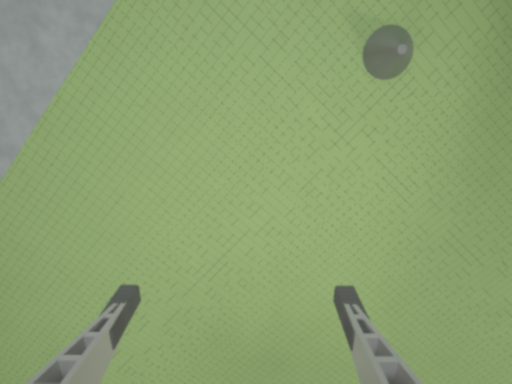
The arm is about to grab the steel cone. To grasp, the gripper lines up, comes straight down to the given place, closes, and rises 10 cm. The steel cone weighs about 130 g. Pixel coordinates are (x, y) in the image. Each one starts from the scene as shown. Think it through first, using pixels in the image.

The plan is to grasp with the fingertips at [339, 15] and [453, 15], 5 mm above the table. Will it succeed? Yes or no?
Way in: clear.
Between the pads: nothing. They close 6 mm to the side of it.
Answer: No

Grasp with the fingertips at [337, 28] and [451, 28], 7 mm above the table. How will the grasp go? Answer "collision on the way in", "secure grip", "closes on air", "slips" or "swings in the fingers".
Way in: clear.
The fingers overlap it by 4 mm from their tips.
They meet a corner or a slope.
That's too steep for friction to hold.
Answer: slips
